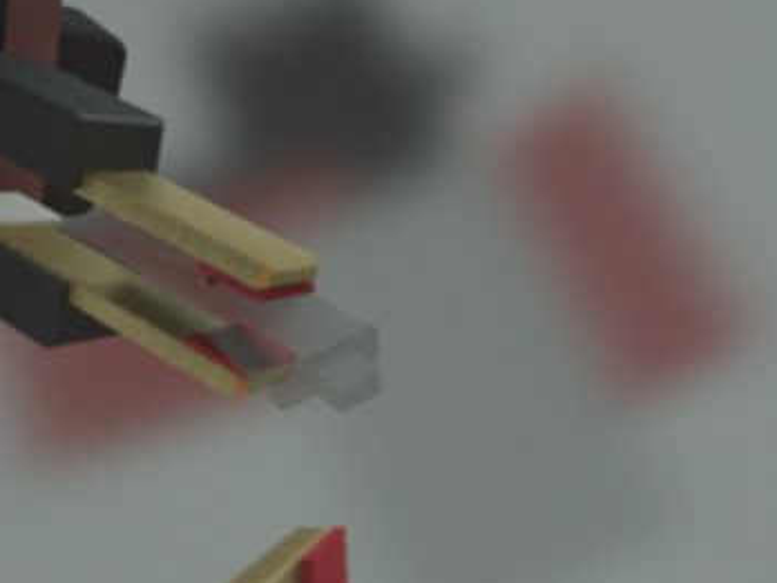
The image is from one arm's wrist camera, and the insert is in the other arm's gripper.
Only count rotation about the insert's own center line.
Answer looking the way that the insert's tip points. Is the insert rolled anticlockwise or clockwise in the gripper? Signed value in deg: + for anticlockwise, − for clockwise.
-22
